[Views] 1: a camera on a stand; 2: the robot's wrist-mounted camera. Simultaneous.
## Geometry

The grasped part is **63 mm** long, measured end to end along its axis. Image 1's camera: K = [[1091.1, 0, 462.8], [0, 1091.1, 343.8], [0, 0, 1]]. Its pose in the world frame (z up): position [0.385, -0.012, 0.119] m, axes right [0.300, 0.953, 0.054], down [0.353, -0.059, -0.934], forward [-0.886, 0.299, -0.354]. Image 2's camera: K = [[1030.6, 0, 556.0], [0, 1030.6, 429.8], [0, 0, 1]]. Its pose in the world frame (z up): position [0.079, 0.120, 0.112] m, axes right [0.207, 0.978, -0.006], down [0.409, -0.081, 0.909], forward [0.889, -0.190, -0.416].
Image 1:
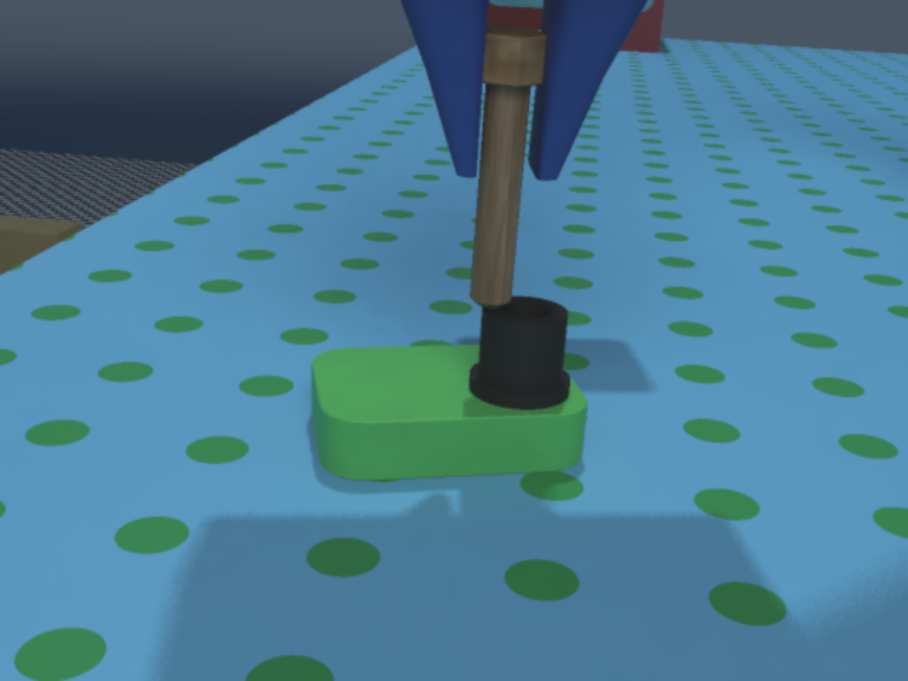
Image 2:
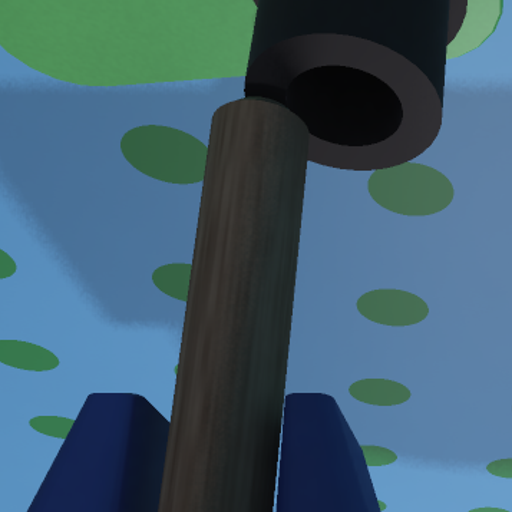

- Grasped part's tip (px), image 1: x=490, y=302
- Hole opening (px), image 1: x=525, y=309
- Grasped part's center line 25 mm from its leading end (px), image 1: x=498, y=201
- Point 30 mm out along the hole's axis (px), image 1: x=534, y=184
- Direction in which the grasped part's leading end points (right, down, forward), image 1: [-0.07, 0.90, 0.43]
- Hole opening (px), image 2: x=344, y=107
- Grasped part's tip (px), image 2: x=262, y=116
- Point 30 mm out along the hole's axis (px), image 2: x=315, y=357
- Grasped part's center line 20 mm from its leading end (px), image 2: x=242, y=286
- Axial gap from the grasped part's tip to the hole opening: 1.4 mm
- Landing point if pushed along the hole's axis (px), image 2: x=264, y=106
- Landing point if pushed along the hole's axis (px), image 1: x=489, y=308
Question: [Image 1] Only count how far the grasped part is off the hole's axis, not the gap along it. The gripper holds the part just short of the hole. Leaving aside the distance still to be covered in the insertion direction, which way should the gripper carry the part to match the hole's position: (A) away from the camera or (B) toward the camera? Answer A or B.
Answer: A
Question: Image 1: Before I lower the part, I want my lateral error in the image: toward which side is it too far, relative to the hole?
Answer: The left.
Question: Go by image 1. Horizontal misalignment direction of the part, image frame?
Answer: left
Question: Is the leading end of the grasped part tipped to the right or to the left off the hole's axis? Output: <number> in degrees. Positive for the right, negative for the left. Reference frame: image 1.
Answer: -1.0
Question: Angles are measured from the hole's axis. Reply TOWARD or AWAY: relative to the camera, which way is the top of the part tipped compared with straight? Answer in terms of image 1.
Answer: TOWARD
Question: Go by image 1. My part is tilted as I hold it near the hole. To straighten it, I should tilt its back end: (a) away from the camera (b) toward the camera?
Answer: a
